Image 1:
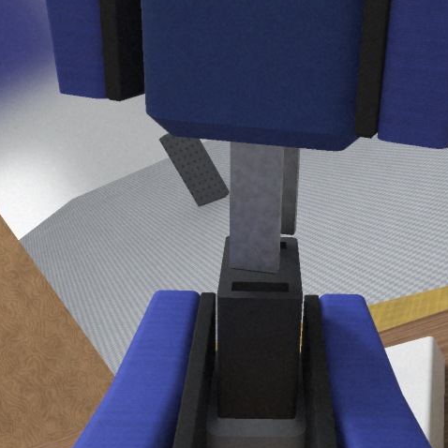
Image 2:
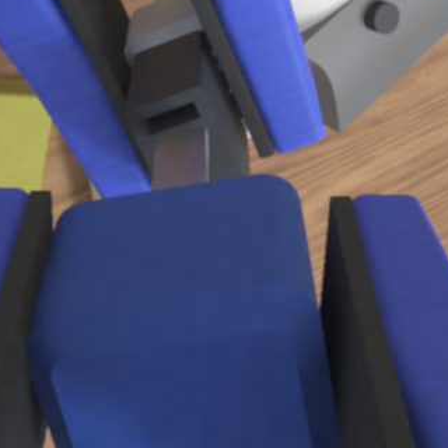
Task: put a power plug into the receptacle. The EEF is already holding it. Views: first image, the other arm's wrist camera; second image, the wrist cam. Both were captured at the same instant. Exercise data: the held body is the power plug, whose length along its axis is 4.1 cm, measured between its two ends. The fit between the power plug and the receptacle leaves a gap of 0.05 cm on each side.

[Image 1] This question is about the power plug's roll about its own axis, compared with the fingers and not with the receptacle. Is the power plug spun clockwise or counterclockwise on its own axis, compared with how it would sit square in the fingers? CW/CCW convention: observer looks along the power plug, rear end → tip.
Counterclockwise

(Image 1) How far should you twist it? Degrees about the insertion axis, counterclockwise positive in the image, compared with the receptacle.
+12

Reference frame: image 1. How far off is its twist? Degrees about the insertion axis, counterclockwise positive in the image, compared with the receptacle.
-12

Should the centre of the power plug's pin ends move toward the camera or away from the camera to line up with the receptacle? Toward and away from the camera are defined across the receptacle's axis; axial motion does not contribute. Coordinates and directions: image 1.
Toward

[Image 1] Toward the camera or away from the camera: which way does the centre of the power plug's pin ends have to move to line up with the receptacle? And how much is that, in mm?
Toward, 2 mm
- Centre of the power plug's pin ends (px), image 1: (264, 250)
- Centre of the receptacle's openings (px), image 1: (261, 264)
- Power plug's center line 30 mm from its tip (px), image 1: (271, 26)
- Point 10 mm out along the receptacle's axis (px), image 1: (262, 196)
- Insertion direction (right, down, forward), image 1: [-0.05, 0.92, 0.38]
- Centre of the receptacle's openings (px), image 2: (190, 159)
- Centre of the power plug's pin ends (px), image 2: (191, 176)
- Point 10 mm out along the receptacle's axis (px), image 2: (188, 201)
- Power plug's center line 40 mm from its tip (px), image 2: (186, 406)
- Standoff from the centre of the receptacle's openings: 1 mm
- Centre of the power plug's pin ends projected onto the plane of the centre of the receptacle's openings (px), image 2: (191, 171)
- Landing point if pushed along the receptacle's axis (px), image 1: (264, 258)
